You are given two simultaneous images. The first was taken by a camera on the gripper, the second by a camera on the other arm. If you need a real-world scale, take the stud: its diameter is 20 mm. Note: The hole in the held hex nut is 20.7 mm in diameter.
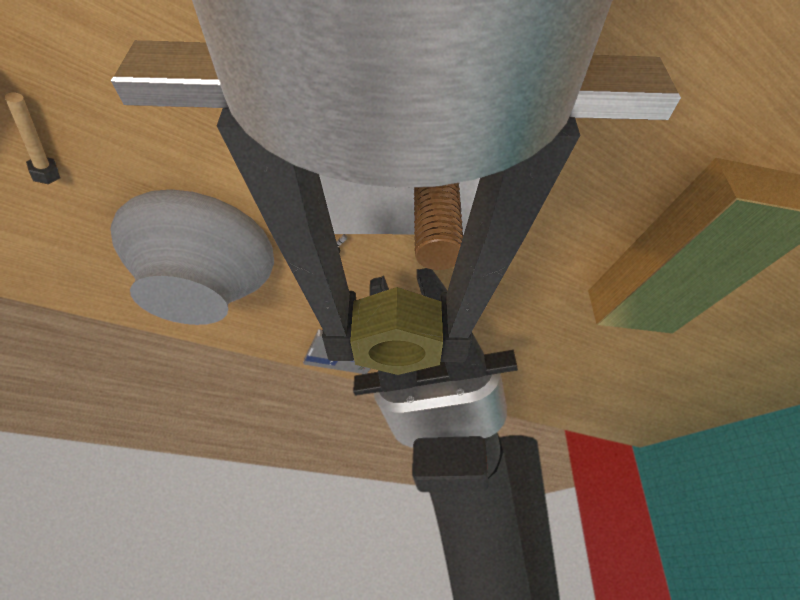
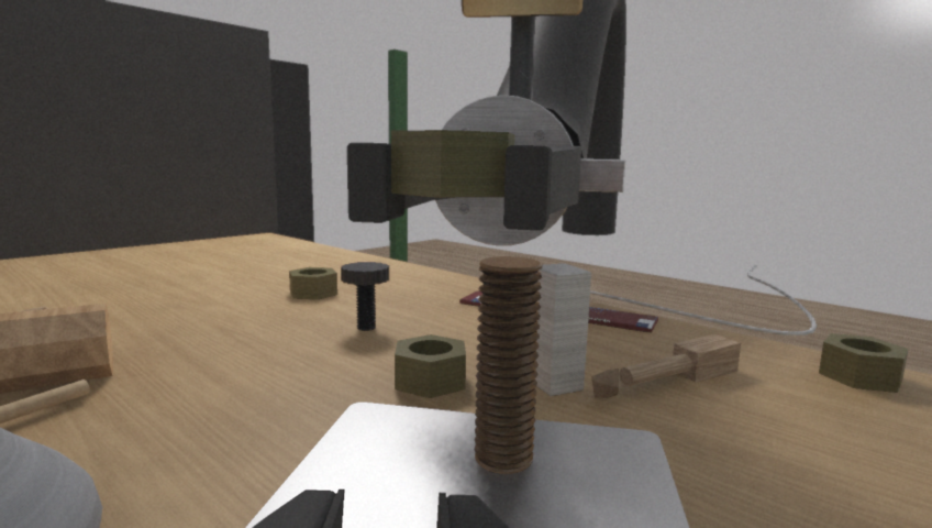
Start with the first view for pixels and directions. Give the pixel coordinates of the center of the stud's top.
(439, 256)
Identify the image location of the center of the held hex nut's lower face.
(397, 313)
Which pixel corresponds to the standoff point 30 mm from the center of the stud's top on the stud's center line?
(442, 322)
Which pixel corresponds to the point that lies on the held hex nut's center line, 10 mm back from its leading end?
(397, 336)
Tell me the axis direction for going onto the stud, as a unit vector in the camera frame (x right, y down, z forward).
[0.00, -0.84, 0.54]
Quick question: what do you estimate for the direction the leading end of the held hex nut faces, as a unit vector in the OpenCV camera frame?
[0.00, -0.84, 0.54]
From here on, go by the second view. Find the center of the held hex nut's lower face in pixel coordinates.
(454, 193)
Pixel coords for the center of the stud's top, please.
(510, 261)
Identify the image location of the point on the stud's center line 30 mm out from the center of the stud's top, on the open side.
(514, 162)
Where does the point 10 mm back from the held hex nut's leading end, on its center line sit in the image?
(455, 157)
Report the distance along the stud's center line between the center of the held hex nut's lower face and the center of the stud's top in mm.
21.1 mm
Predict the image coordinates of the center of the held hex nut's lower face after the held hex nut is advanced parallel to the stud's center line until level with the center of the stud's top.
(453, 264)
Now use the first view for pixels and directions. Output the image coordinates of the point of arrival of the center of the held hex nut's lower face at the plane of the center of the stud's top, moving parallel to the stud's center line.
(398, 269)
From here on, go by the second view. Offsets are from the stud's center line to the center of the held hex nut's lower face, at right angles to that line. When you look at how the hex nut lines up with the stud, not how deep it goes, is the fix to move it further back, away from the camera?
Yes
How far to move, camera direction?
6.5 mm away from the camera.
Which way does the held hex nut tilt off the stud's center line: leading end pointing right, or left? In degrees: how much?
0°
